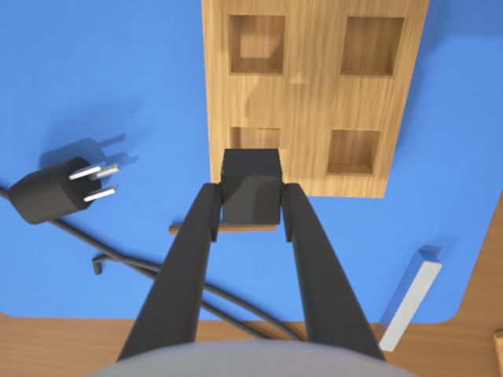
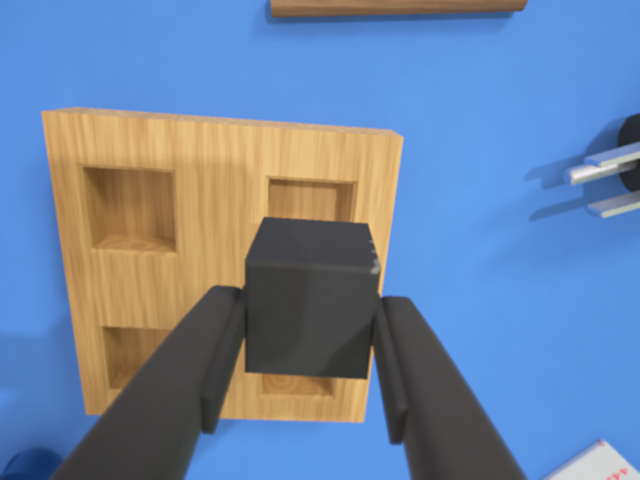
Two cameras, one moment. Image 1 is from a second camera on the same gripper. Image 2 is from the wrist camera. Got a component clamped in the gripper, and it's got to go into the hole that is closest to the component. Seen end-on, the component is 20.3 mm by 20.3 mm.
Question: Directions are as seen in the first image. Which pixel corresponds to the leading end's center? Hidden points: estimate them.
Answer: (251, 171)

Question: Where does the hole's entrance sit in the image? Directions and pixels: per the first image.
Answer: (255, 150)

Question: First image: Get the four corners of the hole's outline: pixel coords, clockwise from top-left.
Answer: (231, 127), (279, 128), (277, 171), (232, 170)

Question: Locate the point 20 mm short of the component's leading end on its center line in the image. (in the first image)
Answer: (251, 197)

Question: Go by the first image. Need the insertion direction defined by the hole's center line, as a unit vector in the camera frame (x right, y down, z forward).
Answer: [0.05, -0.49, 0.87]

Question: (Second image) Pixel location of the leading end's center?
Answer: (313, 266)

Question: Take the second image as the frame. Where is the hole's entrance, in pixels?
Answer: (308, 223)

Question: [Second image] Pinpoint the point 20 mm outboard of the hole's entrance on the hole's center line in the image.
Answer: (310, 252)

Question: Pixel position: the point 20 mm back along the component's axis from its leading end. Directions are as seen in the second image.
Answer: (309, 317)

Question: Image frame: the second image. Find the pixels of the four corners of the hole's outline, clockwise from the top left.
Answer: (268, 179), (354, 184), (346, 263), (265, 259)

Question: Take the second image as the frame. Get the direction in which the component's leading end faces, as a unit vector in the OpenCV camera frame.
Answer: [0.01, -0.35, 0.94]

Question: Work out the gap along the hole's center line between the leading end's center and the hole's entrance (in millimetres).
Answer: 24.5 mm

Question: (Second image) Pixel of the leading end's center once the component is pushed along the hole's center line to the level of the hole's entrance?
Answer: (310, 227)

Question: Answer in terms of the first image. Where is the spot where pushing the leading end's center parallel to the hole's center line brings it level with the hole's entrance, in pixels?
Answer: (254, 148)

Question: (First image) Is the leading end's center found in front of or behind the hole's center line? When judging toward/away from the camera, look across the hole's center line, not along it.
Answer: in front

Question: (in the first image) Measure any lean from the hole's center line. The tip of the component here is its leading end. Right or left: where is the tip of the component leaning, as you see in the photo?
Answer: left

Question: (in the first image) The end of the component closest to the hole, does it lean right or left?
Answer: It leans left.

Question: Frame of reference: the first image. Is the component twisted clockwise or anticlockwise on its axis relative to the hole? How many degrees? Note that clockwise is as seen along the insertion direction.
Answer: anticlockwise, 1 degree

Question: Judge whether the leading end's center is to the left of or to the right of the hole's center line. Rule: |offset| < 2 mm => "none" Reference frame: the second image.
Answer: none

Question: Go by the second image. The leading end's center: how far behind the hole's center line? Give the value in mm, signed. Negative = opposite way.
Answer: +1.1

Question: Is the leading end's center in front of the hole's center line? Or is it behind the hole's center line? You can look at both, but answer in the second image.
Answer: behind
